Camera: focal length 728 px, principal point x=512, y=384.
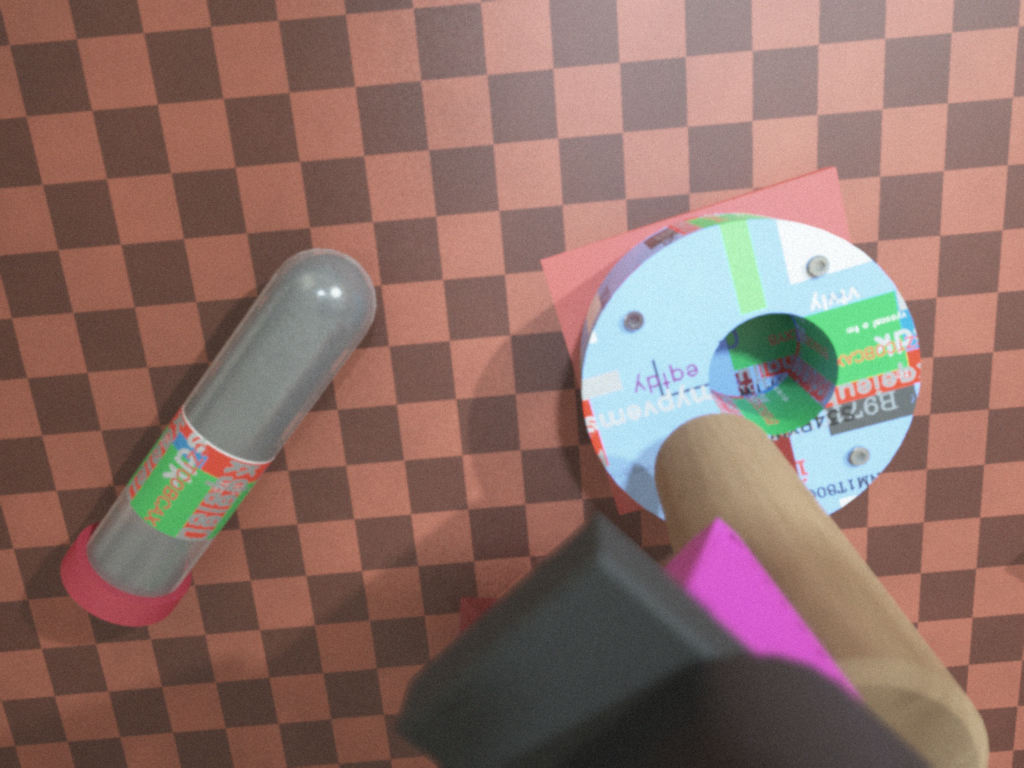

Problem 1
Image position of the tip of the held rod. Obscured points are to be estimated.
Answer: x=714, y=467
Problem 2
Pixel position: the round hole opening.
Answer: x=773, y=375
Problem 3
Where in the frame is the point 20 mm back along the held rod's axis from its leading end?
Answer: x=732, y=505
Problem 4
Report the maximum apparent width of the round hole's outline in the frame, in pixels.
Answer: 133 px
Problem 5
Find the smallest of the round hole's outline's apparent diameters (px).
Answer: 120 px
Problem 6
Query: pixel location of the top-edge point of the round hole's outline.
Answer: x=779, y=312
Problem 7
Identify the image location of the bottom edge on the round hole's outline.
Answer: x=766, y=434
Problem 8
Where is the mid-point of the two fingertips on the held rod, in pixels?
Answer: x=796, y=613
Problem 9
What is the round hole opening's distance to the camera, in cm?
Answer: 19.3 cm
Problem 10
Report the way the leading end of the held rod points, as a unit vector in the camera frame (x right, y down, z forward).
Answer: [0.08, -0.27, 0.96]
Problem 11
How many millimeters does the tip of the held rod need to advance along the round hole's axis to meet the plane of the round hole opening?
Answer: 20.8 mm
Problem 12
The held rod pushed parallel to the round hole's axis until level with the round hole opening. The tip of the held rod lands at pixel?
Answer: x=698, y=436
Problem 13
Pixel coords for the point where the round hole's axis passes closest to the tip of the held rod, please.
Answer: x=798, y=399
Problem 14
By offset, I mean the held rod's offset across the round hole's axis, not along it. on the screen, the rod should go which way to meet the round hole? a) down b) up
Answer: b
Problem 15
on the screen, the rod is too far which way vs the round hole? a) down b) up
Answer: a
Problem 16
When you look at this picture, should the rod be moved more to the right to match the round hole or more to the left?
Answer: right
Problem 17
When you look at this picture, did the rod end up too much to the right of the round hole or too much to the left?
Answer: left
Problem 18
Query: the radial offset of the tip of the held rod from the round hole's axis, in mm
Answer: 23.9 mm
